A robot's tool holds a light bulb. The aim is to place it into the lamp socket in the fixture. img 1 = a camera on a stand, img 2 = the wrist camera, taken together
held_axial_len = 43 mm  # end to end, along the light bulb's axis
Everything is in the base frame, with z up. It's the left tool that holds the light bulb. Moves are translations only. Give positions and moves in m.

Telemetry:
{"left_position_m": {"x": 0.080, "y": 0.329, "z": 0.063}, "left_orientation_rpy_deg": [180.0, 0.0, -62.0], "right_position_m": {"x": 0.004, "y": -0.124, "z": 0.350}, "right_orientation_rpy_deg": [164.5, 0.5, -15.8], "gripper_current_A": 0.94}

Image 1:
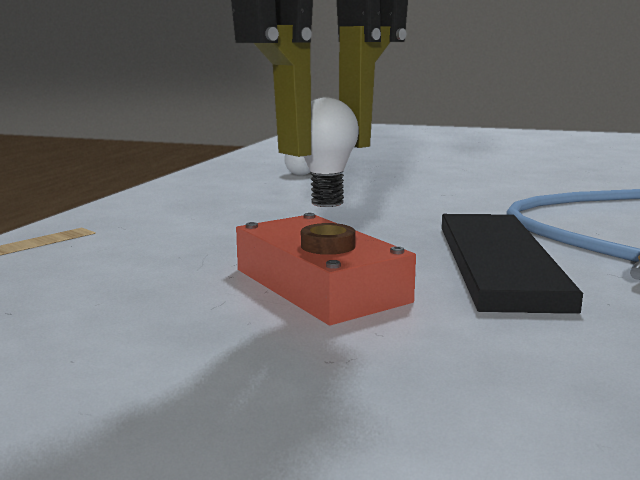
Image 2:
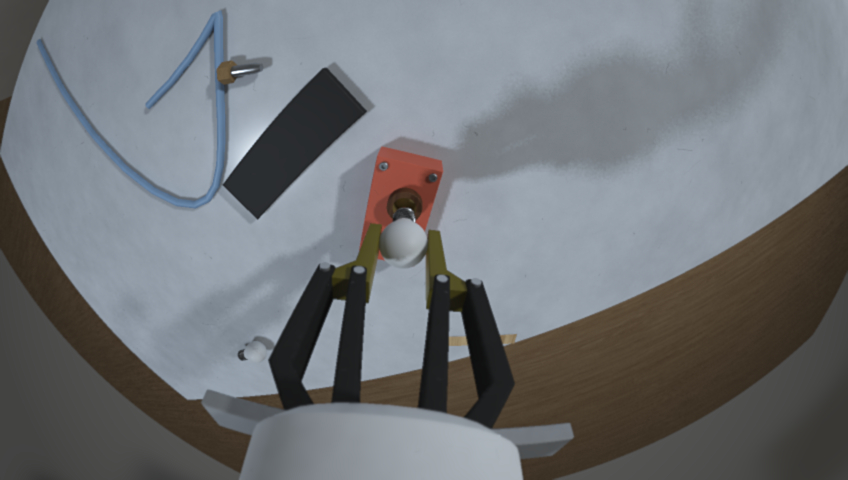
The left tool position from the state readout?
{"x": 0.080, "y": 0.329, "z": 0.063}
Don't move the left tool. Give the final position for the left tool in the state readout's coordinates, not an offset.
{"x": 0.080, "y": 0.329, "z": 0.063}
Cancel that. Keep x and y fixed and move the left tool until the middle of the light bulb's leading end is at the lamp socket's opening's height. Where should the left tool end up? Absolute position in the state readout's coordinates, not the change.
{"x": 0.080, "y": 0.329, "z": 0.051}
